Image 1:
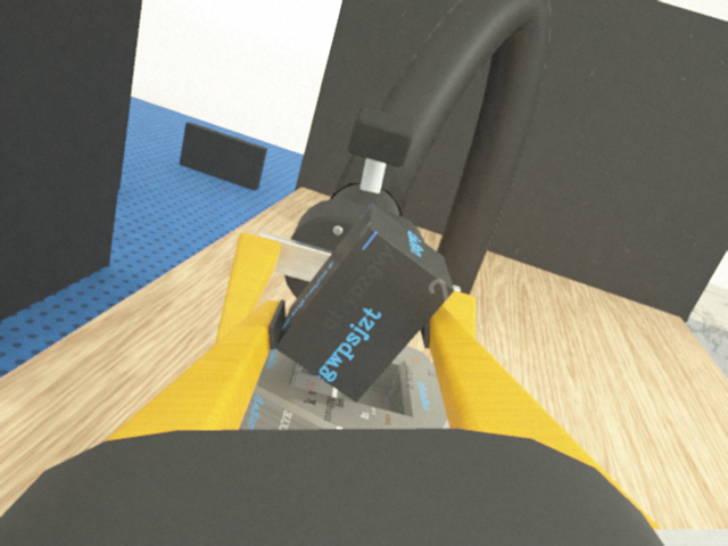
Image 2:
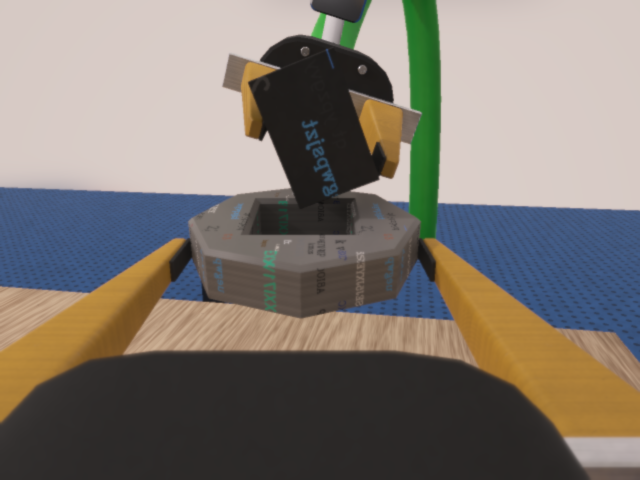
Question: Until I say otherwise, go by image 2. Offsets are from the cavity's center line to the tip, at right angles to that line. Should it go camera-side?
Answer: Yes.
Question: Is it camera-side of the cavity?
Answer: No.
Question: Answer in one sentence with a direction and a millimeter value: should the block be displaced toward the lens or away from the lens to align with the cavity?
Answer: It should be displaced 10 mm toward the lens.
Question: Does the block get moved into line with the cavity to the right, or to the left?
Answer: left
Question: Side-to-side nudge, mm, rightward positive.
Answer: -13 mm
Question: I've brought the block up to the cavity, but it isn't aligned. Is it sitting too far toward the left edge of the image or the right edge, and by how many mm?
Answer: The right edge, 13 mm
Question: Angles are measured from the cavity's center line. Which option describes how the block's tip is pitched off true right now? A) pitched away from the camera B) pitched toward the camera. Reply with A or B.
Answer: B
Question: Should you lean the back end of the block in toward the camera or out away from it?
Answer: toward
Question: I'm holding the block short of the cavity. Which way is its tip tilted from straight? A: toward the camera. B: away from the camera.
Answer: A
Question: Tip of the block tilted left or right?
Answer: Right
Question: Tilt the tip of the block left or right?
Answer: Left
